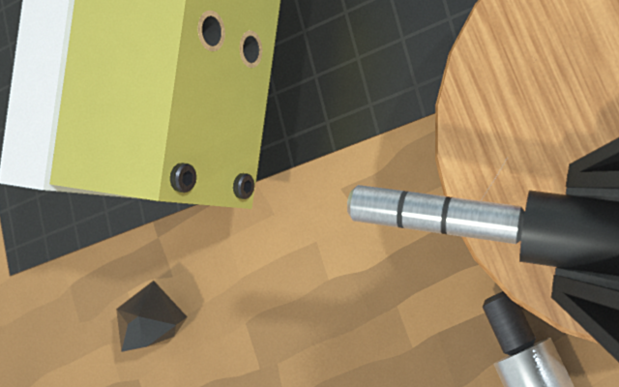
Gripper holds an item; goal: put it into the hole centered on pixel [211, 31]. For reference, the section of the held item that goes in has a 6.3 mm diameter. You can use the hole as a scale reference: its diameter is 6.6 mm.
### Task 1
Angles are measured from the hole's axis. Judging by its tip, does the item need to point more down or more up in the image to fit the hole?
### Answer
down
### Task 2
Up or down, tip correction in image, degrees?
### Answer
Down 1.6°
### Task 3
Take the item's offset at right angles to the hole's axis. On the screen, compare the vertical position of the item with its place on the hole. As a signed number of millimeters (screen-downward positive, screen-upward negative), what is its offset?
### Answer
+30.7 mm
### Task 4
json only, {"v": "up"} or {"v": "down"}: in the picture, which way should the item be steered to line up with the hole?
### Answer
{"v": "up"}
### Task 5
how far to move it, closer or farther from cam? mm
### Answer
farther, 20.8 mm
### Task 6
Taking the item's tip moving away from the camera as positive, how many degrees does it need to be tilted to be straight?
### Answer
10.0°
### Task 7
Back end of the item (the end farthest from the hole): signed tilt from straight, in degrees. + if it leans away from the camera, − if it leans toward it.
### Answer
10.0°
